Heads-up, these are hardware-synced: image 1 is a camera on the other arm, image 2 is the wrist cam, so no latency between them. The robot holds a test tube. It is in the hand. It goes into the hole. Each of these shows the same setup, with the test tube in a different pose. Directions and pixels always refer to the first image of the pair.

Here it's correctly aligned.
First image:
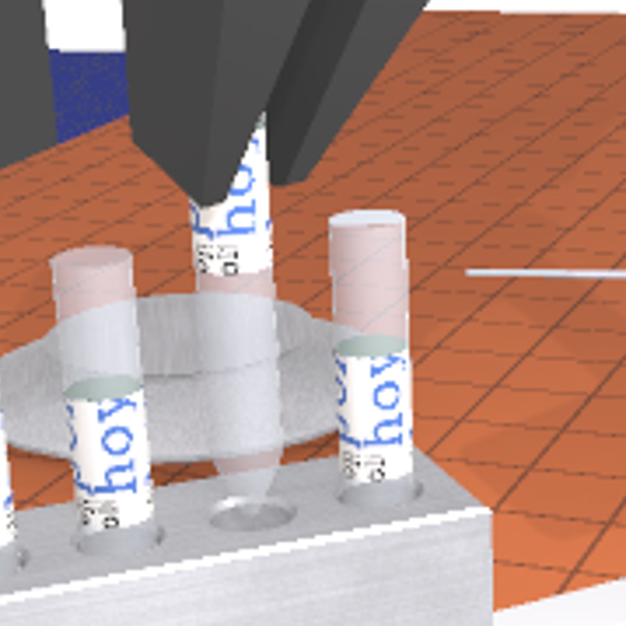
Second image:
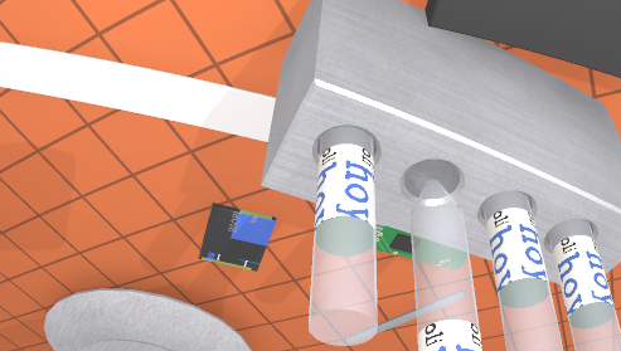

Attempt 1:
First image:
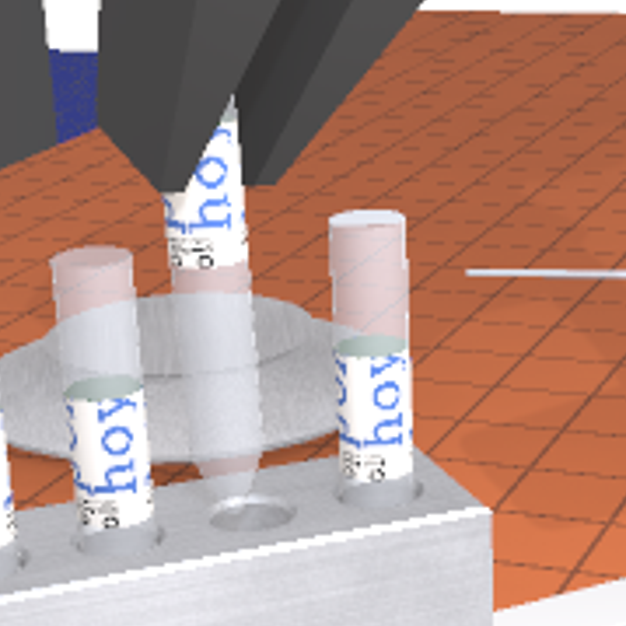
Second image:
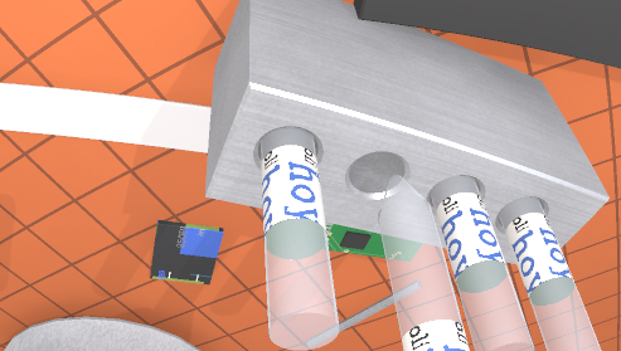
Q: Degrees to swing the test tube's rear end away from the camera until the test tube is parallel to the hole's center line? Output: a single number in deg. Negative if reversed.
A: -1.4

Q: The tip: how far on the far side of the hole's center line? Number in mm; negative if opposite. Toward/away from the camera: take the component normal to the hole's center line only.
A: -2.5

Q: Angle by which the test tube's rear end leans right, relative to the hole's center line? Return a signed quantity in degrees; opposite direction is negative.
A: -1.2

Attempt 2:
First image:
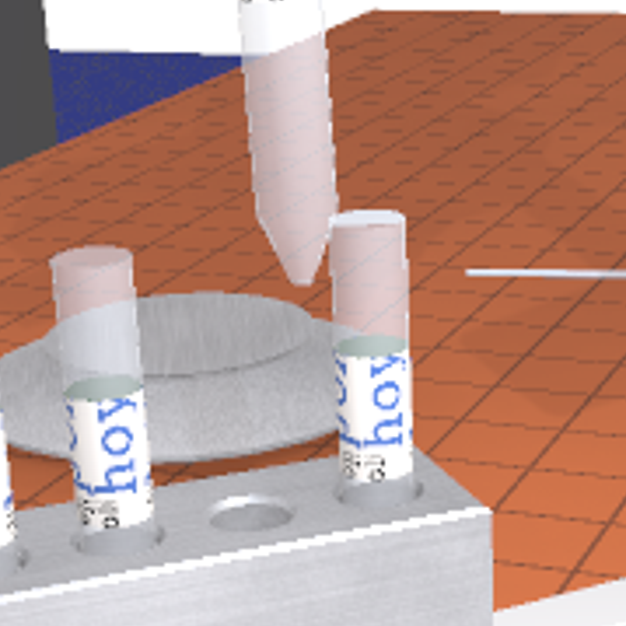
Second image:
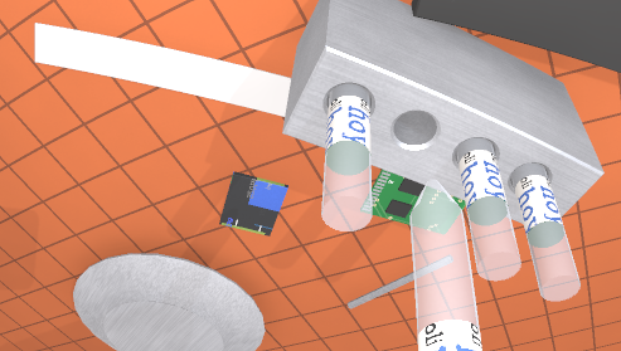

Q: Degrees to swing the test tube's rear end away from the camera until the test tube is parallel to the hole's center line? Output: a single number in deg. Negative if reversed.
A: -1.5

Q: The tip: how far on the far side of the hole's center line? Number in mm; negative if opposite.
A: -10.5

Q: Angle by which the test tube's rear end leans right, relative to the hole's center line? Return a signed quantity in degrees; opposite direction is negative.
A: -1.5

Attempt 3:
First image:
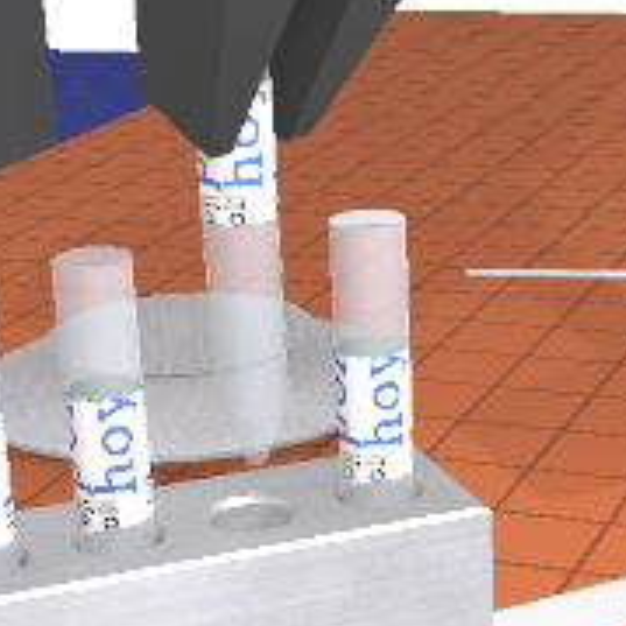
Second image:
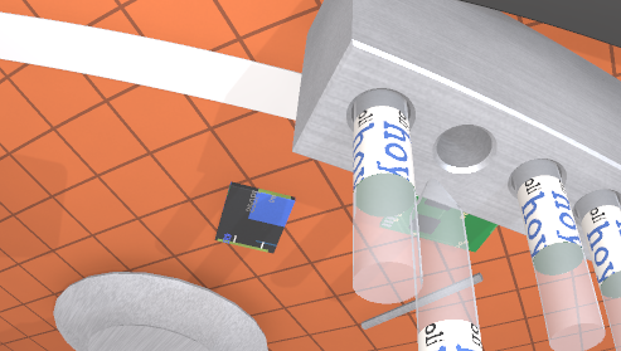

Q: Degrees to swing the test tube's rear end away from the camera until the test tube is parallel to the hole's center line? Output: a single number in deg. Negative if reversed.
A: 0.0

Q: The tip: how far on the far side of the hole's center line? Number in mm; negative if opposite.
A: +8.9

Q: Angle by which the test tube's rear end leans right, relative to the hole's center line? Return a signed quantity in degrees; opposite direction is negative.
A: 0.0
